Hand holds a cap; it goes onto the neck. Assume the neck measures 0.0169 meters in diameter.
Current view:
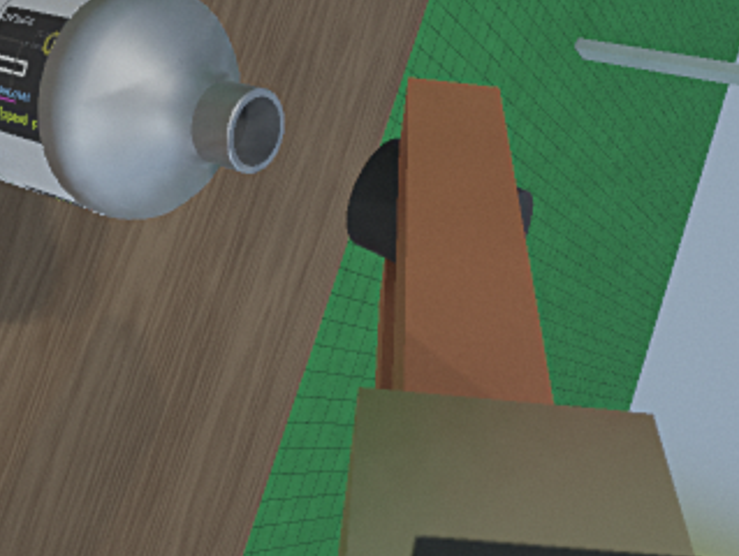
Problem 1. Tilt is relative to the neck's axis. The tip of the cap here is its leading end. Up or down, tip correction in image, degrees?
Down 8.0°
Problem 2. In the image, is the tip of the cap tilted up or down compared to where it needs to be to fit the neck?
up
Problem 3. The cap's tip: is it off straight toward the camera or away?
Toward, by 5.3°.
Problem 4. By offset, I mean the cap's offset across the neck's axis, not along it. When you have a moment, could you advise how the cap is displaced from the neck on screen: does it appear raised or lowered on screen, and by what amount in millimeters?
Lowered, 5 mm
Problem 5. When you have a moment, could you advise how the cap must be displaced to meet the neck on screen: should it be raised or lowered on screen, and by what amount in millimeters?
Raised, 5 mm
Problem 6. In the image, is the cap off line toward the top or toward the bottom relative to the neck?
Toward the bottom
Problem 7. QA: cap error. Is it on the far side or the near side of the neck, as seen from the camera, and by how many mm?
Far side, 4 mm
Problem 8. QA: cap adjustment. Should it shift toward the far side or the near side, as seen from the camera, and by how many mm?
Near side, 4 mm
